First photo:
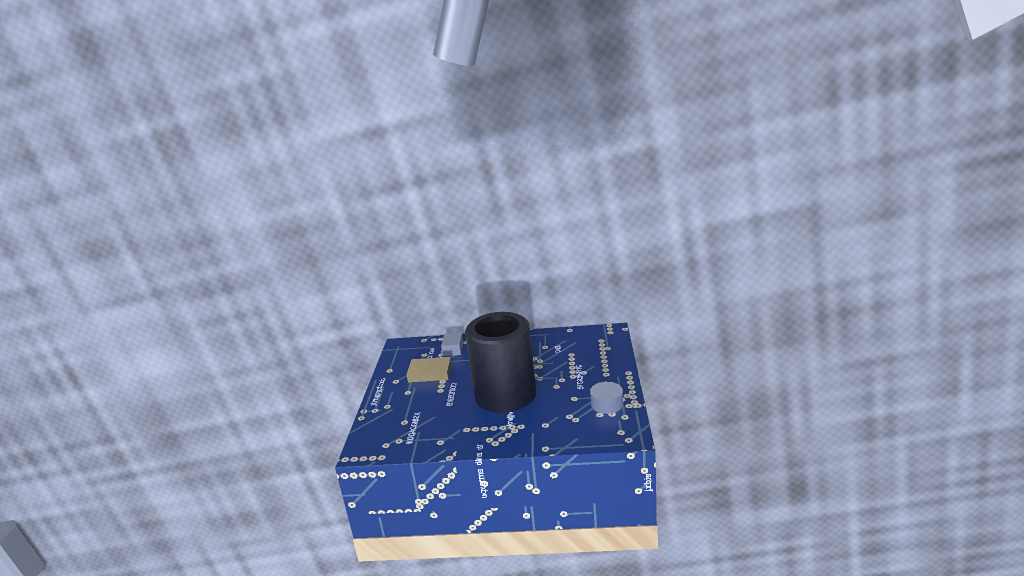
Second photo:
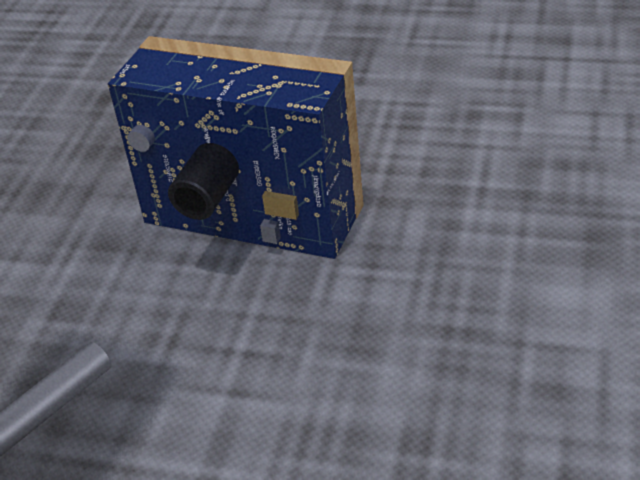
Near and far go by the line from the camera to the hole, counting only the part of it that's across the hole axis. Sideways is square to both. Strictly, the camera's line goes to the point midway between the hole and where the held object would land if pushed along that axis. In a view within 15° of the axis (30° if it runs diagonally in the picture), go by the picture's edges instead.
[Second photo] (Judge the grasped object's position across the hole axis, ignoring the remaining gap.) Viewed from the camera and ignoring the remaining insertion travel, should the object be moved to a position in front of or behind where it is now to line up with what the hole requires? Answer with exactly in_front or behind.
in_front
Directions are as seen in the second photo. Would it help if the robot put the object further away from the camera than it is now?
No
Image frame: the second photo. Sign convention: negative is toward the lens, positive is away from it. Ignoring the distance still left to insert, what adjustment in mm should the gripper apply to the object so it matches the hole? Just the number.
-1.1
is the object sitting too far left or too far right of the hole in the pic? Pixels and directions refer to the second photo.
too far right
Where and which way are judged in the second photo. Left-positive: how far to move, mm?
2.9 mm
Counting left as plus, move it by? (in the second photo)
2.9 mm
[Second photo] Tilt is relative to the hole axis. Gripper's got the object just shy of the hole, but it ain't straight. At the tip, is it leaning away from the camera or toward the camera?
Toward
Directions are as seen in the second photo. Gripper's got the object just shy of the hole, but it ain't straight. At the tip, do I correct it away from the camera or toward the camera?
Away
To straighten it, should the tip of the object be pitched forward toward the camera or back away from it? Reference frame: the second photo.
The tip should be pitched back away from the camera.
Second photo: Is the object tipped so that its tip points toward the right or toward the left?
Its tip points toward the right.
